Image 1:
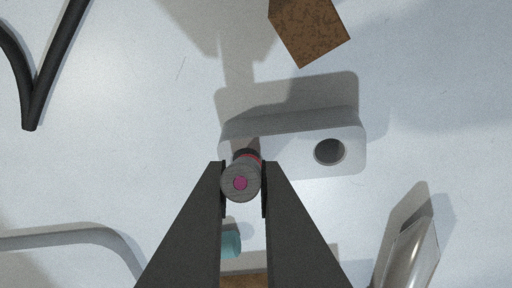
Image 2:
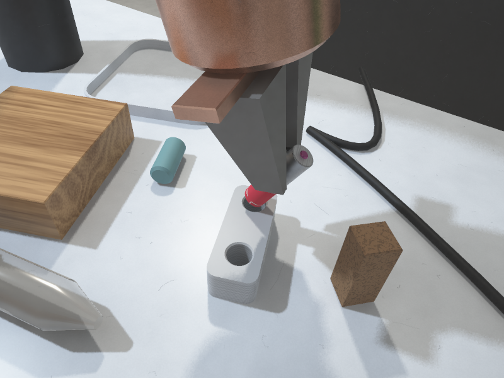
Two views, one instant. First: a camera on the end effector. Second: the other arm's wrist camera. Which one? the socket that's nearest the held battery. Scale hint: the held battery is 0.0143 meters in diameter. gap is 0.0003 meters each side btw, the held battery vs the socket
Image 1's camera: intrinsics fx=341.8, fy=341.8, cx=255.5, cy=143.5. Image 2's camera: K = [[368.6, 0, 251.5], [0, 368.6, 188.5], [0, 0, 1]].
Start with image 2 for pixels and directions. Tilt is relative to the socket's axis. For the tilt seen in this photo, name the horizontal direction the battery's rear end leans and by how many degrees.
Right, 29°
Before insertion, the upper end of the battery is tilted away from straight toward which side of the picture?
Right
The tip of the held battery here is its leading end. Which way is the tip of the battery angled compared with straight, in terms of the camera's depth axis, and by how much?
Away from the camera, 11°
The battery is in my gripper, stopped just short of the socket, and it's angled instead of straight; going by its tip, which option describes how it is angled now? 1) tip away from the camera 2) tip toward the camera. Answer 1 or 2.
1
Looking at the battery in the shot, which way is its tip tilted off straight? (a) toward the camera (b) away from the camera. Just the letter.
b
